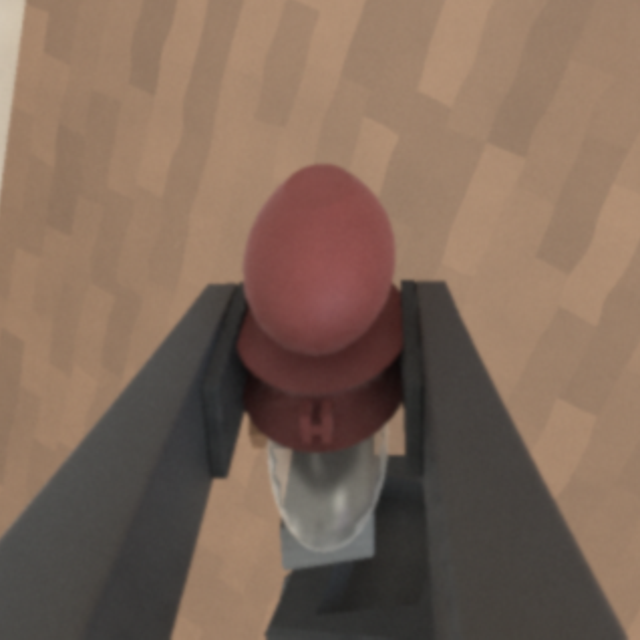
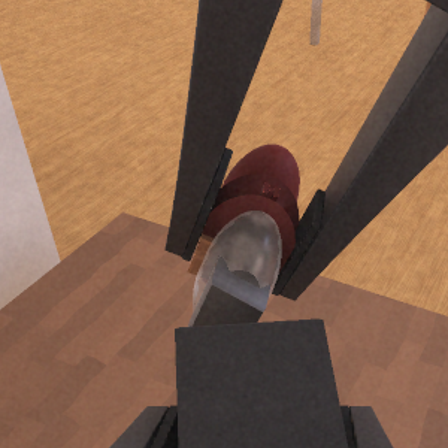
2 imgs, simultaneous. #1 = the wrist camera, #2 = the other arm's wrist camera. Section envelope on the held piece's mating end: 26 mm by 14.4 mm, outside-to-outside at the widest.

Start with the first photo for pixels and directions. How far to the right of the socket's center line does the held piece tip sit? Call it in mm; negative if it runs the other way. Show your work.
Tip at [333, 511], socket at [389, 539]
Gap along the axis ≈ 9.3 mm
Pushed straight in, it lands at [350, 549]
Its miss has a component of 39.1 px to the left
Scale that way ≈ 5.75 px/mm
Offset = 39.1 / 5.75 = 6.8 mm
Final answer: -6.8
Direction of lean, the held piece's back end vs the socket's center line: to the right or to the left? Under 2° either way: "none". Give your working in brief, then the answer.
Tip at [333, 511]
50 mm back along its center line: [321, 251]
If it were straight, that would be at [222, 275]
The difference has a component of 99.4 px to the right
At about 6.69 px/mm, that's 99.4 / 6.69 = 14.9 mm
Its back end leans asin(14.9 / 50) = 17° that way, so its tip points to the left
Final answer: right
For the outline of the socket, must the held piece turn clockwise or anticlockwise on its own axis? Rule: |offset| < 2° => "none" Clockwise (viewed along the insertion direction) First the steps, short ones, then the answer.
Across its tip, its midline runs from [293, 512] to [372, 511]
Matched to the socket, that would run from [297, 503] to [370, 520]
So it's rolled about 18° anticlockwise
Final answer: clockwise
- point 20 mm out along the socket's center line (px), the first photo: [352, 456]
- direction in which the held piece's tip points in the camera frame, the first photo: [0.02, 0.94, 0.33]
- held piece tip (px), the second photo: [223, 326]
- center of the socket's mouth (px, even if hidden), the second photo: [254, 361]
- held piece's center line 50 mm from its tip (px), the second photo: [255, 205]
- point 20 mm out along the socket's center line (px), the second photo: [246, 294]
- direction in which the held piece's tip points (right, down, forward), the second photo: [-0.10, 0.73, -0.67]
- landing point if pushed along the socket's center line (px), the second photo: [226, 359]
